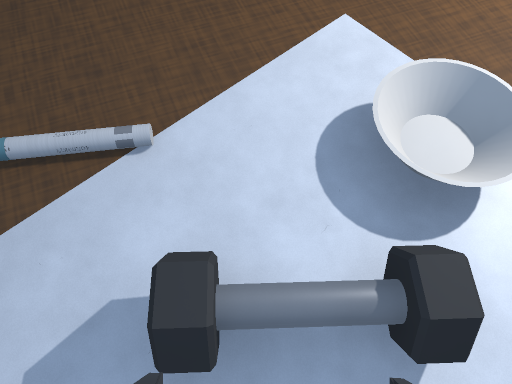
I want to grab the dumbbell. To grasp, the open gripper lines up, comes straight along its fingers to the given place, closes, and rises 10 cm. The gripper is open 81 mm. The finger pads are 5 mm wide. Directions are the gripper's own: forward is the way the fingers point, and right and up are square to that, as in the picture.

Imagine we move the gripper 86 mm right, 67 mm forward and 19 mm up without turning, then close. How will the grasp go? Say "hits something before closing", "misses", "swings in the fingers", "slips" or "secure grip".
slips

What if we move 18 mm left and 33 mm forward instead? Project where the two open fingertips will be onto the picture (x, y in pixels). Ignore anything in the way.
(137, 336) and (323, 340)
